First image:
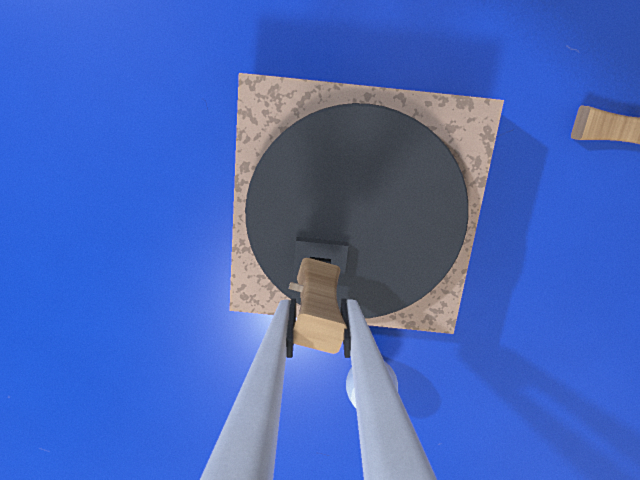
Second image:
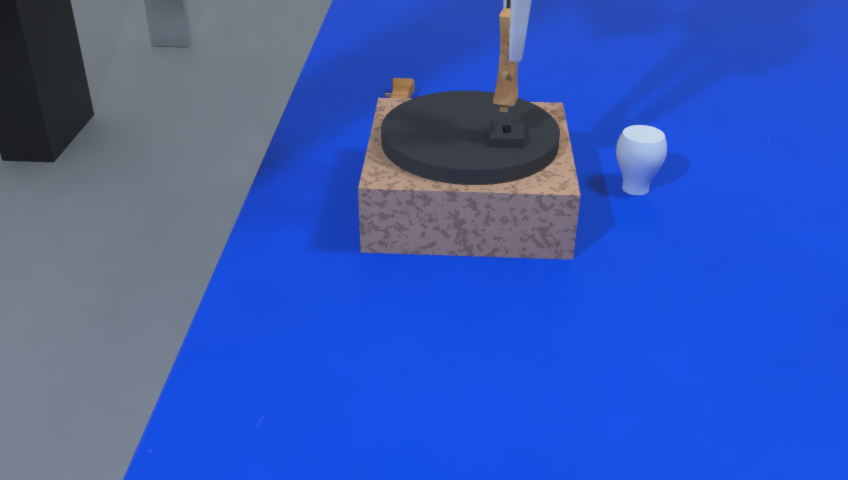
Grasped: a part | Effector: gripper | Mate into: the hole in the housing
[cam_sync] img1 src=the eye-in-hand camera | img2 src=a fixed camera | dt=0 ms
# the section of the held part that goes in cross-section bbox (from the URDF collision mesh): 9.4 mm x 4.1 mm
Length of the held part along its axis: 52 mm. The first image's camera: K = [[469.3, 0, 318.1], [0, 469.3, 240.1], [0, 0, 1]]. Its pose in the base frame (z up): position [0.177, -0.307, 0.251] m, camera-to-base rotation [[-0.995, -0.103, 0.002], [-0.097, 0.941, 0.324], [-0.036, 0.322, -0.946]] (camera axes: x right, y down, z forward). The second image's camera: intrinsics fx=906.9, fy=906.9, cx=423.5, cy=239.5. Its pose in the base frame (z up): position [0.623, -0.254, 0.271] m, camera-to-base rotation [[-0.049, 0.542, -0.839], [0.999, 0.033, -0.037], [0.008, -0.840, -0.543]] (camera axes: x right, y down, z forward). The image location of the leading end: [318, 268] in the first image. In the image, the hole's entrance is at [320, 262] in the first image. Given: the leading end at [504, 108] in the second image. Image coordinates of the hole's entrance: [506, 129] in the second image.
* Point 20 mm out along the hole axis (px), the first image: [318, 280]
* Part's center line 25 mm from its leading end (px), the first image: [318, 295]
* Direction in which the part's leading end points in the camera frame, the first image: [0.00, -0.34, 0.94]
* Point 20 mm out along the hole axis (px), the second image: [508, 94]
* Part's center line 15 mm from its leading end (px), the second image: [506, 82]
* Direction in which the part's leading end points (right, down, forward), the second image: [-0.03, 0.86, 0.51]
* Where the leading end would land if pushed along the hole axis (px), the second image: [503, 129]
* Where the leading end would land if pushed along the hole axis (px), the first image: [319, 258]
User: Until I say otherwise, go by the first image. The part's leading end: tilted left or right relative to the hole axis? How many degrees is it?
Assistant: 2 degrees left
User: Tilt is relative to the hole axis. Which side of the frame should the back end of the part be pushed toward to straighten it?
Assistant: Left
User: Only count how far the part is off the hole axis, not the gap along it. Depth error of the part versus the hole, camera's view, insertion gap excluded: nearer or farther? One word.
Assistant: nearer
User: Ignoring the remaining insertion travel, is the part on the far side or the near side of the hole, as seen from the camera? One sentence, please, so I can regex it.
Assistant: It is on the near side.
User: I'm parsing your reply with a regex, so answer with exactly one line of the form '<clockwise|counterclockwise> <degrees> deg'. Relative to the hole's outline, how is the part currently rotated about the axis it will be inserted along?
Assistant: clockwise 11 deg
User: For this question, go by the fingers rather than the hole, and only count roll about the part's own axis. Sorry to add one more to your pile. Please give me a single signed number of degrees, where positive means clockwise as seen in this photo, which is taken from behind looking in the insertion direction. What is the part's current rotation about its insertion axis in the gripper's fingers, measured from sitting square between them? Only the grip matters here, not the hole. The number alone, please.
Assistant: 16
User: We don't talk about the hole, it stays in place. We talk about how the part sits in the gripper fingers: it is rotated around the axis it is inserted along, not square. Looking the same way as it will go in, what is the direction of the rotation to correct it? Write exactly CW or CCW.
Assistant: CCW
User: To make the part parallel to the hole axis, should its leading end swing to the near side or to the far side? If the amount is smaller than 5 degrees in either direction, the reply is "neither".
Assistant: neither
